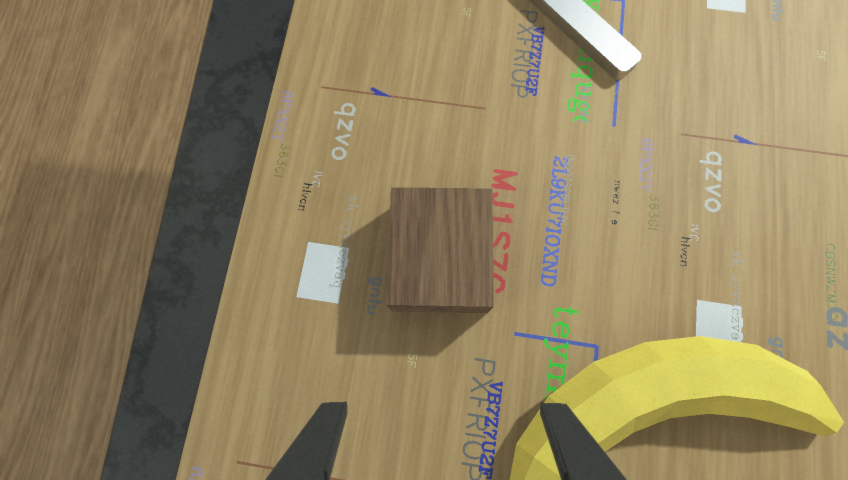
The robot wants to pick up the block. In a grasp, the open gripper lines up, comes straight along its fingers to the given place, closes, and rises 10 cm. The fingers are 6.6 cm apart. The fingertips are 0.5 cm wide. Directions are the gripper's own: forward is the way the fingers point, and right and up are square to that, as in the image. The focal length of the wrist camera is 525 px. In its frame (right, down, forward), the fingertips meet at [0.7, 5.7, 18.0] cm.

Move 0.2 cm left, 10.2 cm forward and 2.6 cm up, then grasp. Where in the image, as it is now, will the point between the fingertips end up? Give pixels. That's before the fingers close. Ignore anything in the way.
[435, 248]

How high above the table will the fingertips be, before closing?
1.0 cm

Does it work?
Yes.

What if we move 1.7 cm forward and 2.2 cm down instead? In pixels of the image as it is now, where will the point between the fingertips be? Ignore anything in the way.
[443, 431]

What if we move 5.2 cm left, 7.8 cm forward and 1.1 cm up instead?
[332, 292]

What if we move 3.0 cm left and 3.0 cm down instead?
[358, 479]

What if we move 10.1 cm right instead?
[742, 408]

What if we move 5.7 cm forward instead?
[441, 332]

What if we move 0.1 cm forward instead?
[443, 406]
